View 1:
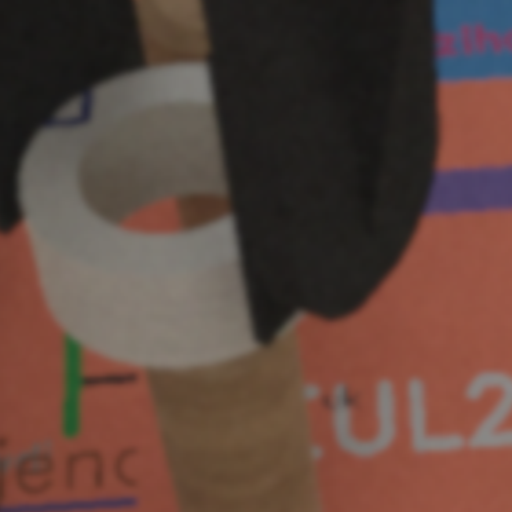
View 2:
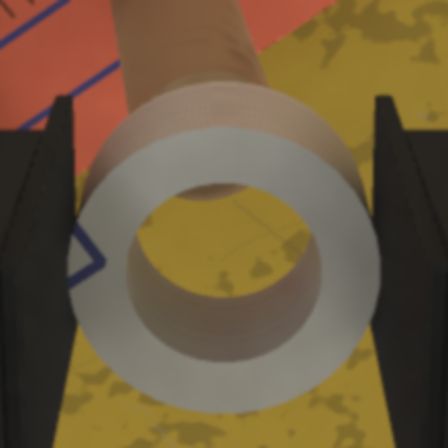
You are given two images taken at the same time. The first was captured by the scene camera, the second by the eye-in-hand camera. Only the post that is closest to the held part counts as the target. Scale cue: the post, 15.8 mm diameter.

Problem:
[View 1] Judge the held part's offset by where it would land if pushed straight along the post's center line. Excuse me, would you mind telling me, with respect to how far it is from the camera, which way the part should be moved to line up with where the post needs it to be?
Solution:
Farther from the camera

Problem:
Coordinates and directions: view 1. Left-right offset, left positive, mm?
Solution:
1 mm

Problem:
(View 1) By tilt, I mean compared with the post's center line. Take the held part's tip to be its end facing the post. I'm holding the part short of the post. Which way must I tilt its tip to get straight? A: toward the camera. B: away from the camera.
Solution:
B
